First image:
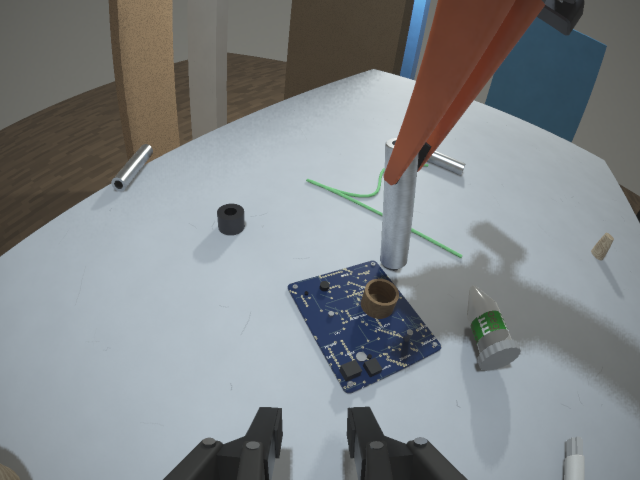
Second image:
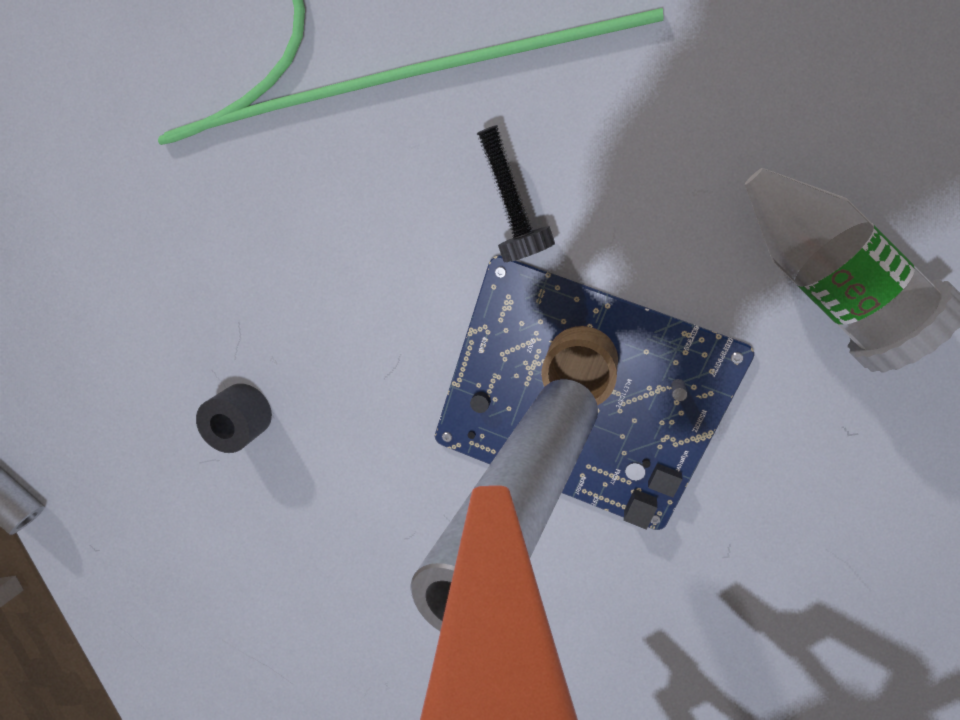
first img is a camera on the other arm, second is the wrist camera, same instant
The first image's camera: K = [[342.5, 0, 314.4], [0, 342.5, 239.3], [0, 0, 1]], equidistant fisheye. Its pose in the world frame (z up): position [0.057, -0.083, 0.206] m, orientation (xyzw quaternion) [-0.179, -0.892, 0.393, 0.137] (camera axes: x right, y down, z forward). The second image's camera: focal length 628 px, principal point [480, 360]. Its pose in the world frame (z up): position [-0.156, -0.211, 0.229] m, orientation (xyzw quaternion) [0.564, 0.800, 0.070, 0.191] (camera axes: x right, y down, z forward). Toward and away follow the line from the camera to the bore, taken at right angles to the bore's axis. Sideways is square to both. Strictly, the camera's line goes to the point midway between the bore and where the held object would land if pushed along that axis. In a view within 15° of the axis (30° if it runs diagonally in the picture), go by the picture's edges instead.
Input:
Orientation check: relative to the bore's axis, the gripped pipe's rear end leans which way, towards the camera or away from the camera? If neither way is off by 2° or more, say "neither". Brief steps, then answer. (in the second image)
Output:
Tip at [567, 407]
30 mm back along its center line: [537, 458]
If it were straight, that would be at [556, 453]
The difference has a component of 11.1 px away from the camera
At about 3.34 px/mm, that's 11.1 / 3.34 = 3.3 mm
Its rear end leans asin(3.3 / 30) = 6° that way, so its tip points towards the camera
=> Away
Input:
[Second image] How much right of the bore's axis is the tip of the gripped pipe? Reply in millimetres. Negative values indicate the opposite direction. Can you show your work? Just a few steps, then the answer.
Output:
Tip at [567, 407], bore at [578, 375]
Gap along the axis ≈ 32.1 mm
Pushed straight in, it lands at [576, 371]
Its miss has a component of 2.9 px left
Scale that way ≈ 2.87 px/mm
Offset = 2.9 / 2.87 = 1.0 mm
=> -1.0
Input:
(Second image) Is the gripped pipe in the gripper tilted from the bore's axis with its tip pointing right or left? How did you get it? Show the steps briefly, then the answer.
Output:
Tip at [567, 407]
30 mm back along its center line: [537, 458]
If it were straight, that would be at [556, 453]
The difference has a component of 16.8 px left
At about 3.83 px/mm, that's 16.8 / 3.83 = 4.4 mm
Its rear end leans asin(4.4 / 30) = 8° that way, so its tip points right
=> Right
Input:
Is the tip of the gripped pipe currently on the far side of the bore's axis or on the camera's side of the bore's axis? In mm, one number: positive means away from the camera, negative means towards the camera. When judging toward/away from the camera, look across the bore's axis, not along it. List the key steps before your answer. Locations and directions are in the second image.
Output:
The second image: tip at [567, 407], bore at [578, 375]
The first image: tip at [393, 259], bore at [382, 291]
Let g be the gap along the axis, d the offset away from the second image's camera, and s the offset to the right in the second image
s ≈ -1.0 mm
In the second image it looks 10.4 mm out along the axis: 0.36 g + 0.93 d + 0.01 s = 10.4
In the first image it looks 23.2 mm out along the axis: 0.69 g - 0.6 d - 0.4 s = 23.2
Solving: g = 32.0 mm, d = -1.2 mm
=> -1.2
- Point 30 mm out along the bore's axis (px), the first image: [392, 263]
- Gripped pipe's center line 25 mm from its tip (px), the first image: [396, 230]
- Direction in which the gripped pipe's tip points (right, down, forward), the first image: [0.07, 0.79, 0.61]
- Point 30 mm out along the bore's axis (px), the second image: [570, 409]
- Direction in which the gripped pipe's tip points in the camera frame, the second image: [0.38, -0.39, 0.84]
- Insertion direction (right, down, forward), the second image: [0.23, -0.33, 0.92]
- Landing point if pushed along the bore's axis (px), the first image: [382, 290]
